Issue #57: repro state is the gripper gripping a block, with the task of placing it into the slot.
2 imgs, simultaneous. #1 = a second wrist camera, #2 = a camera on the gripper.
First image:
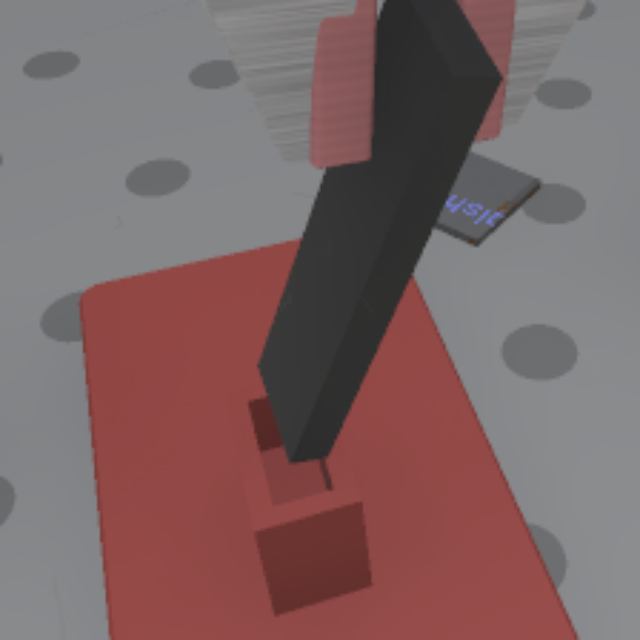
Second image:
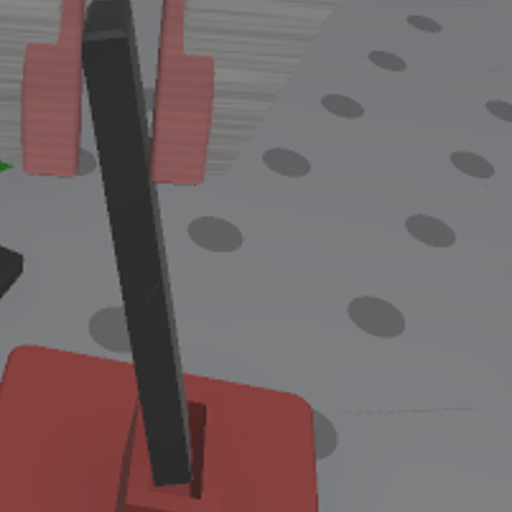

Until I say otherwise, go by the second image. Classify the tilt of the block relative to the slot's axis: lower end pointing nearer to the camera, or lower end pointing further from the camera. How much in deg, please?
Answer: Nearer, 7°
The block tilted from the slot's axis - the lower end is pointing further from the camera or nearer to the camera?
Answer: Nearer
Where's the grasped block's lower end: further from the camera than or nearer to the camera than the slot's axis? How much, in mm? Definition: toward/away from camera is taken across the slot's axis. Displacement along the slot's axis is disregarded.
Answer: Nearer, 3.3 mm
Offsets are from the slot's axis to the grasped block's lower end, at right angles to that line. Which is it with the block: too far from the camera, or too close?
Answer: Too close to the camera, 3.3 mm.
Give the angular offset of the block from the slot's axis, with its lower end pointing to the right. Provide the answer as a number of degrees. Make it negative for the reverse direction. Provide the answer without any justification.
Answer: 20
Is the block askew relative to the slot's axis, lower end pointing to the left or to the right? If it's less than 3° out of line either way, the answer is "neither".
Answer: Right
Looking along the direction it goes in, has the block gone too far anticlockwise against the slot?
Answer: Yes
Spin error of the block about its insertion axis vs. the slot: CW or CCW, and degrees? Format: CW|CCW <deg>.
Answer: CCW 5
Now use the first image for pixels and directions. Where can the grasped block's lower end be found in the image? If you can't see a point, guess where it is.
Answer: (290, 413)
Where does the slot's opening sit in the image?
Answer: (288, 443)
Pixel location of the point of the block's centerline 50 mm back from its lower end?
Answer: (402, 134)
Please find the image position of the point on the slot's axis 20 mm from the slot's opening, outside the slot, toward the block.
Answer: (268, 337)
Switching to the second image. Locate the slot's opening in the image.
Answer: (178, 444)
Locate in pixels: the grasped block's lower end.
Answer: (172, 451)
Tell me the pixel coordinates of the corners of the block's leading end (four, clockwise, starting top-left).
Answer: (159, 421), (184, 419), (187, 483), (160, 486)
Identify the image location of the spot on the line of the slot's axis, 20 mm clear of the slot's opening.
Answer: (207, 353)
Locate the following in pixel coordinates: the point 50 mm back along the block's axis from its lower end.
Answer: (124, 135)
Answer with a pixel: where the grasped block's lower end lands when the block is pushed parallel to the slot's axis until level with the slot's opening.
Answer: (170, 460)
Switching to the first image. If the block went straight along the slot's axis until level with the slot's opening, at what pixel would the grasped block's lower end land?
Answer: (292, 424)
